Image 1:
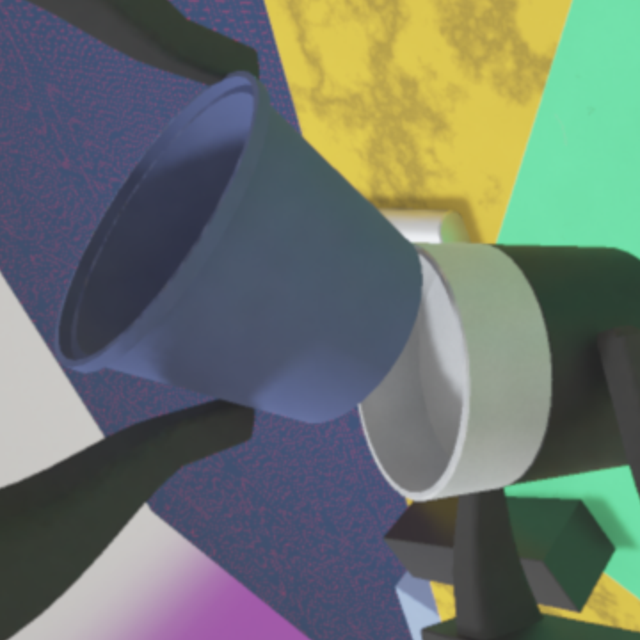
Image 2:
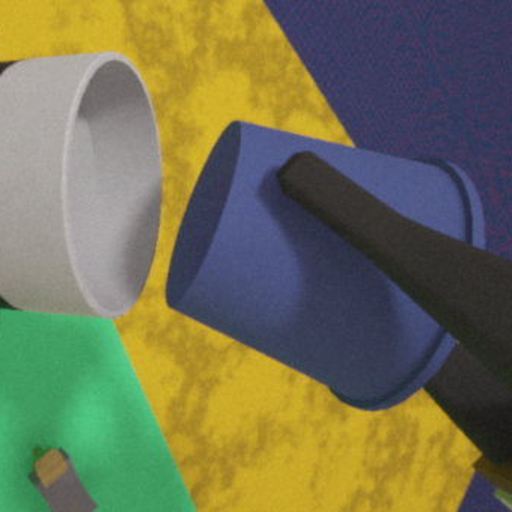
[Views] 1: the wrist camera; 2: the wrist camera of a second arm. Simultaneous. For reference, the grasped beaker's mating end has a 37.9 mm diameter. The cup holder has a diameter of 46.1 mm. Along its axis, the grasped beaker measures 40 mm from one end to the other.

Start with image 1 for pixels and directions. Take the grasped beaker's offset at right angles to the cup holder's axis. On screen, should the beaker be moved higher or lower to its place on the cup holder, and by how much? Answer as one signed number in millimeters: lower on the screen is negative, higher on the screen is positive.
-9.1 mm
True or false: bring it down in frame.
True
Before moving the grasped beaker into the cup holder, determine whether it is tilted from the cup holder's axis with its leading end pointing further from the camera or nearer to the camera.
Further
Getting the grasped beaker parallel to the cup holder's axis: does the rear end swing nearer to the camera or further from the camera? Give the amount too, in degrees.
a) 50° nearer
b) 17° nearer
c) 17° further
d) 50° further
c
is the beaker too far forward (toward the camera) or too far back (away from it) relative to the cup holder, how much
too far forward, 3.5 mm
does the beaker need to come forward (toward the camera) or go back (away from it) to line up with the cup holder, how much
back, 3.5 mm
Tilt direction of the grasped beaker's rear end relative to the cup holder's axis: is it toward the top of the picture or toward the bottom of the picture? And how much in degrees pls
26° up
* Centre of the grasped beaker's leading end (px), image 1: (345, 322)
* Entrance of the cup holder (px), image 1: (401, 368)
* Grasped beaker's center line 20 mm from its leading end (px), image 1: (256, 270)
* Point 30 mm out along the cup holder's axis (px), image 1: (245, 379)
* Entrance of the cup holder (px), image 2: (123, 185)
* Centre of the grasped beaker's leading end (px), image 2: (200, 213)
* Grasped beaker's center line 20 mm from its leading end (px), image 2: (296, 247)
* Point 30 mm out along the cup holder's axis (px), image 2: (290, 185)
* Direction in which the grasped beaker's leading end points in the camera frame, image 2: [-0.94, -0.34, -0.05]
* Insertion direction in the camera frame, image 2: [-0.93, -0.01, 0.36]
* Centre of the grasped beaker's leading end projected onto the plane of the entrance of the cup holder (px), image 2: (138, 211)
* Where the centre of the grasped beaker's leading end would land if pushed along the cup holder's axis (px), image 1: (407, 320)
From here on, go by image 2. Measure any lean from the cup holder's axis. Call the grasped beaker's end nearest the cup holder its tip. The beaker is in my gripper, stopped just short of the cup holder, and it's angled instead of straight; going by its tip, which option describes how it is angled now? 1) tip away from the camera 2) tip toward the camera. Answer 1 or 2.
2
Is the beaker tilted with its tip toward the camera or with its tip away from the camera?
It's tilted 24° with its tip toward the camera.
